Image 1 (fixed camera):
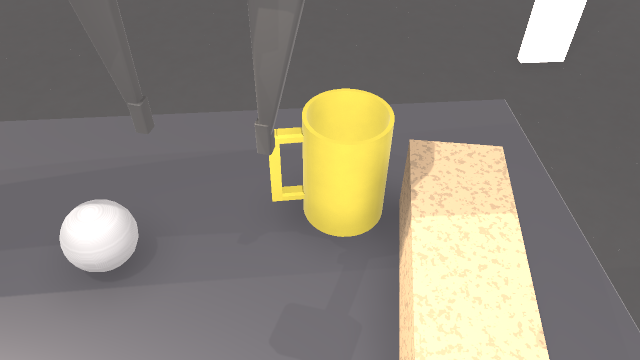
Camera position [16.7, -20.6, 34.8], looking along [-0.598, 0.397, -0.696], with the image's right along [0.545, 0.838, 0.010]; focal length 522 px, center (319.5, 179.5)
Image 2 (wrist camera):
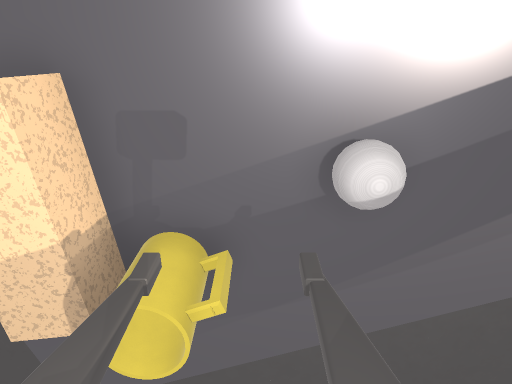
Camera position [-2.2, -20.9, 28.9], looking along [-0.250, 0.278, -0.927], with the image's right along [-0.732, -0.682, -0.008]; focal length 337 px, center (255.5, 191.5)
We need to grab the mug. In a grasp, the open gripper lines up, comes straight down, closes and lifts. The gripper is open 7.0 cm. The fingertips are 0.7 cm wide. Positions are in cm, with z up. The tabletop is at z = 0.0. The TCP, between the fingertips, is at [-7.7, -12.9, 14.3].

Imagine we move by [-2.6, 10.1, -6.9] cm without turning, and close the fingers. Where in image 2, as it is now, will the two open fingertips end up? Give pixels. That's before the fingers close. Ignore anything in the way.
[134, 309] and [221, 309]

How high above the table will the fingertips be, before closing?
7.4 cm

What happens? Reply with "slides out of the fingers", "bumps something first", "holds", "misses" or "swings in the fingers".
holds

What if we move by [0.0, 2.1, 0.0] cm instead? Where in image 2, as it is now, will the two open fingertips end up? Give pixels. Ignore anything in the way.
[137, 284] and [270, 284]

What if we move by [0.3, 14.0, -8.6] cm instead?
[86, 302] and [167, 302]

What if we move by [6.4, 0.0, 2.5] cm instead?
[13, 200] and [191, 200]

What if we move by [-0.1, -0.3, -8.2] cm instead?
[194, 195] and [290, 195]

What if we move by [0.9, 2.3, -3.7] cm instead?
[143, 240] and [256, 240]

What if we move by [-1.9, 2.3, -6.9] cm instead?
[188, 241] and [284, 241]

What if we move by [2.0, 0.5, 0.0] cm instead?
[124, 242] and [264, 242]

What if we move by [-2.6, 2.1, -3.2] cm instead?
[188, 276] and [298, 276]
